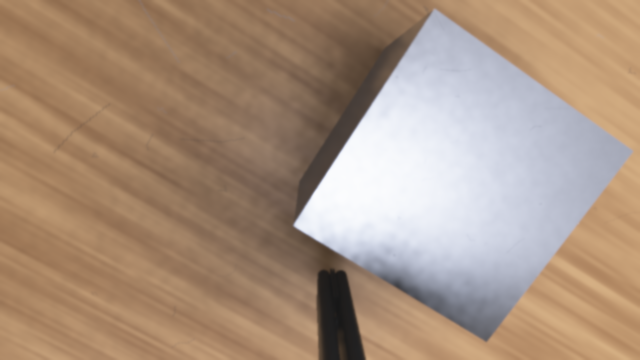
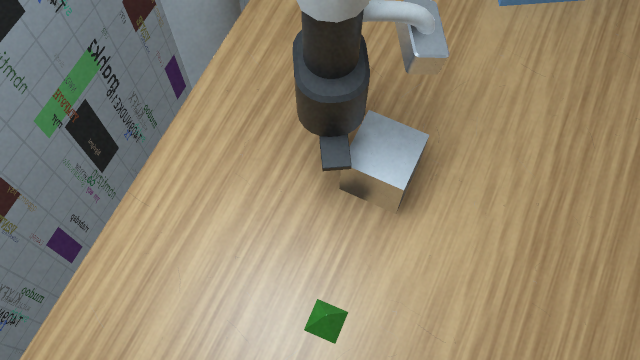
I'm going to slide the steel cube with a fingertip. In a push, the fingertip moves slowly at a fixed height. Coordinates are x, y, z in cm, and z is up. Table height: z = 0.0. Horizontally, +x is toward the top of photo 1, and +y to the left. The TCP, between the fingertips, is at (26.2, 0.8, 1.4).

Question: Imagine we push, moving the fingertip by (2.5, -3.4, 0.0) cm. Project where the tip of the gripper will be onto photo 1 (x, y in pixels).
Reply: (426, 220)

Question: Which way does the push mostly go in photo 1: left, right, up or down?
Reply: right

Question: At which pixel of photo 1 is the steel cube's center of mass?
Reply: (426, 169)

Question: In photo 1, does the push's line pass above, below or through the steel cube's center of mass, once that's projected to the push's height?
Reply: Below it

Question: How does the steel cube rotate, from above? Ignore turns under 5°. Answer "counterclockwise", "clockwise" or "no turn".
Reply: counterclockwise
